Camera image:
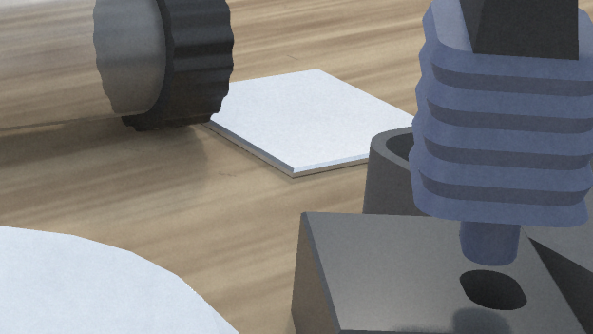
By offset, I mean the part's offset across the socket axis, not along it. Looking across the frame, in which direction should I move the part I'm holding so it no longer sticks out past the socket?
To the right.
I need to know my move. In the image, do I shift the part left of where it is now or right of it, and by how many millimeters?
Right of it, 2 mm
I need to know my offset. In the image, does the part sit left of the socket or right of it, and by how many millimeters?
Left of it, 2 mm
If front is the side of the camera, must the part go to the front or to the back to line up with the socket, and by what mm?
To the back, 2 mm.
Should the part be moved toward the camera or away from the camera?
away from the camera
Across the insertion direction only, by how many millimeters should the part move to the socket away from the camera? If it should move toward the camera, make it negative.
+2 mm
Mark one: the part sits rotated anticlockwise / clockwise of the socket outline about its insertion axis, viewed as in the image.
clockwise
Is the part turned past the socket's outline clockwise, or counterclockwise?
clockwise
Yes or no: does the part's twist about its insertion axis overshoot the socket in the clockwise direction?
Yes
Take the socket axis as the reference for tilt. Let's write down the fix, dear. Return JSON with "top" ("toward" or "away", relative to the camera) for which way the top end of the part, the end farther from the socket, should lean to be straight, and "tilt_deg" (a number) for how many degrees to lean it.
{"top": "away", "tilt_deg": 3}
